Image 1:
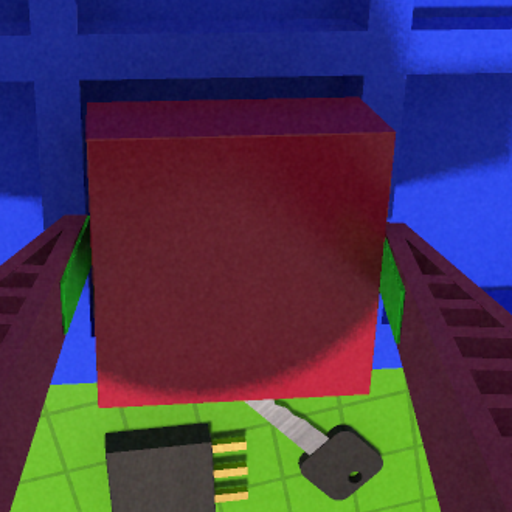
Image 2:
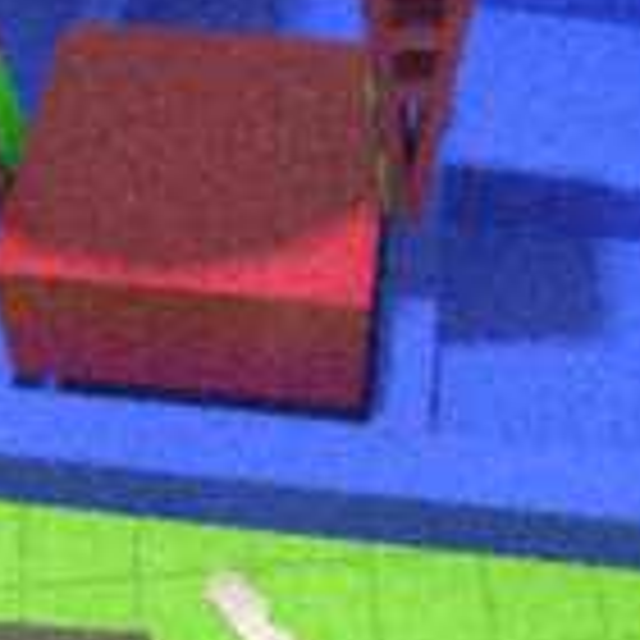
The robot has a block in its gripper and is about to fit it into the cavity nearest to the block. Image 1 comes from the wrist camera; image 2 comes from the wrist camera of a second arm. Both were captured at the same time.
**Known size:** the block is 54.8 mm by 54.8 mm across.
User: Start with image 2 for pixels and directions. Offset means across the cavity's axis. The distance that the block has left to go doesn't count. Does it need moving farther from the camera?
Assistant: Yes.
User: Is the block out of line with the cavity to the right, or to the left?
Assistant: left
